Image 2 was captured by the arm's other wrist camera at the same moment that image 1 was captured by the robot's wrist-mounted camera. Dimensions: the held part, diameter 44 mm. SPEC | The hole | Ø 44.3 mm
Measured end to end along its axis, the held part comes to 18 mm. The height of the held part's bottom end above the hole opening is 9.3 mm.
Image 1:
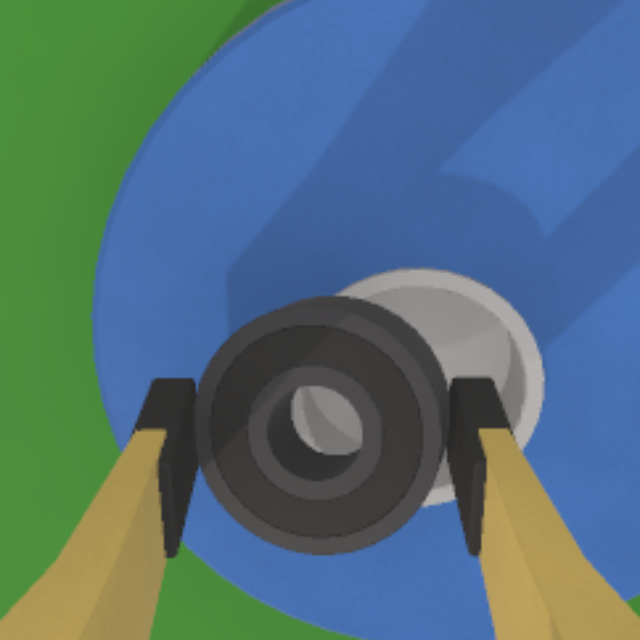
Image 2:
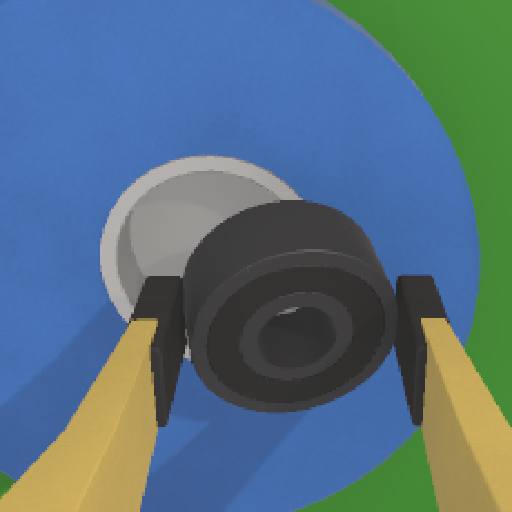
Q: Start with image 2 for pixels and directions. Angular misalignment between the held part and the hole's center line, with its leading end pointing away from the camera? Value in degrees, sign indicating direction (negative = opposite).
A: -12.0
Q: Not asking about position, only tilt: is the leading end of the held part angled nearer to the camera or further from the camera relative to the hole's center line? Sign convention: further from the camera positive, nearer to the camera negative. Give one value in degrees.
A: -12.0
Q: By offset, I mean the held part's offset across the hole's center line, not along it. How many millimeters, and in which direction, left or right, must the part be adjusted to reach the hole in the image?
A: 15.7 mm, left
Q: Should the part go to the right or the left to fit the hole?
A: It should go to the left.
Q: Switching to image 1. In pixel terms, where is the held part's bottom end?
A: (334, 412)
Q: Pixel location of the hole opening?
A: (413, 395)
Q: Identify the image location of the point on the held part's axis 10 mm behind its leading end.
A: (323, 423)
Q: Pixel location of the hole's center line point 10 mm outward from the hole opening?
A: (418, 417)
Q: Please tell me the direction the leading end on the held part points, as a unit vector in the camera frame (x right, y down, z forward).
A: [0.18, -0.21, 0.96]
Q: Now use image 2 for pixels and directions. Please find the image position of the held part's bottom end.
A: (280, 285)
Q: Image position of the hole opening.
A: (213, 265)
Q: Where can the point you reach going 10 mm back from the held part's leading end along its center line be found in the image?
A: (289, 313)
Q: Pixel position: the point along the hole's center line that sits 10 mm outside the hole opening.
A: (209, 283)
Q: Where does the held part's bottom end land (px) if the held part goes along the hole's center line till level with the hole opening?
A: (281, 268)
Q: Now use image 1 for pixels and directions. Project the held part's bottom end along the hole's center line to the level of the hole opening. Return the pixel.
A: (334, 391)
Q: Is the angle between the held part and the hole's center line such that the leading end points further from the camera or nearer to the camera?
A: Further
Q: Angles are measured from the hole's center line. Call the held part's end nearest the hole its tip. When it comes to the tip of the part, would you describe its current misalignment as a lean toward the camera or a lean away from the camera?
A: Away
